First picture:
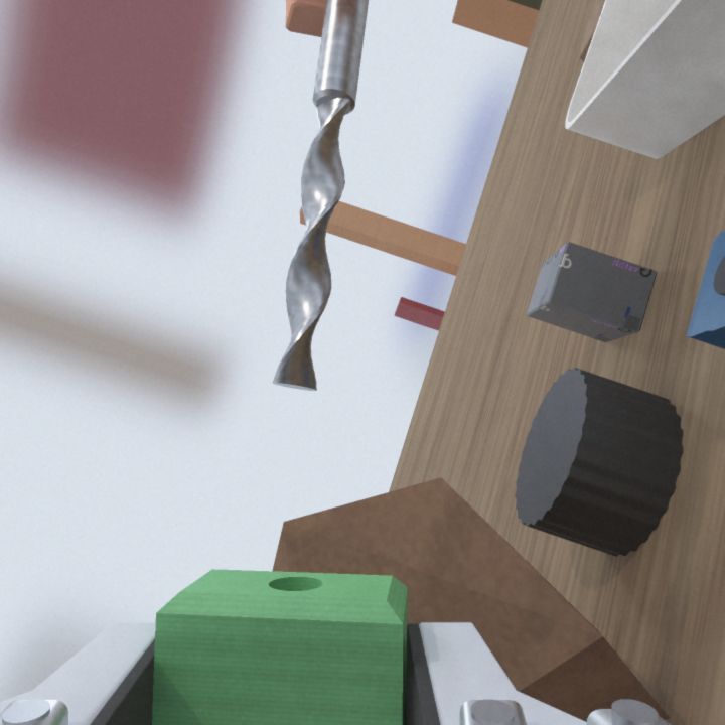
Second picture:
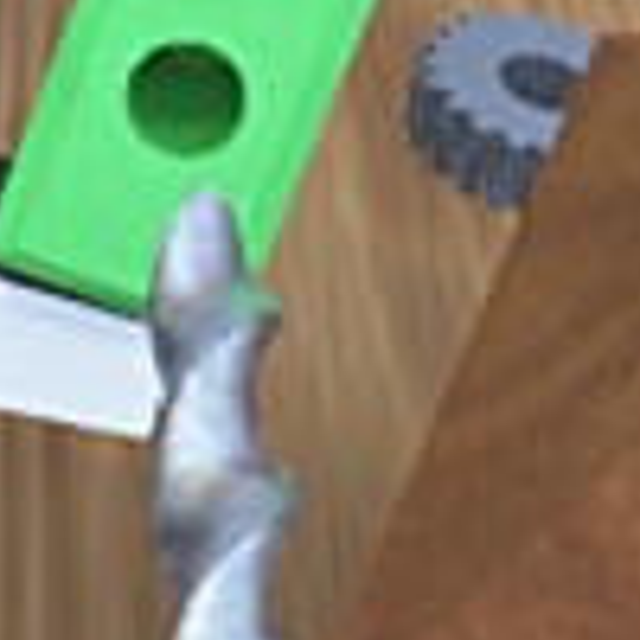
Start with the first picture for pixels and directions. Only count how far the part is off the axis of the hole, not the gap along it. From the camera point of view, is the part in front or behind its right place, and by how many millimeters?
Behind, 3 mm
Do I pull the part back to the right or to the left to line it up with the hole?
right
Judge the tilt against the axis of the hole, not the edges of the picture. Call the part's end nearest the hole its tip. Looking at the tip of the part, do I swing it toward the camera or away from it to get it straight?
Away
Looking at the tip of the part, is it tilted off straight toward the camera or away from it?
Toward
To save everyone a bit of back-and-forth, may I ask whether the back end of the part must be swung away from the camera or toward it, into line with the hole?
Toward
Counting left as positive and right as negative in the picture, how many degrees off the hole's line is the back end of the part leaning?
-6.6°
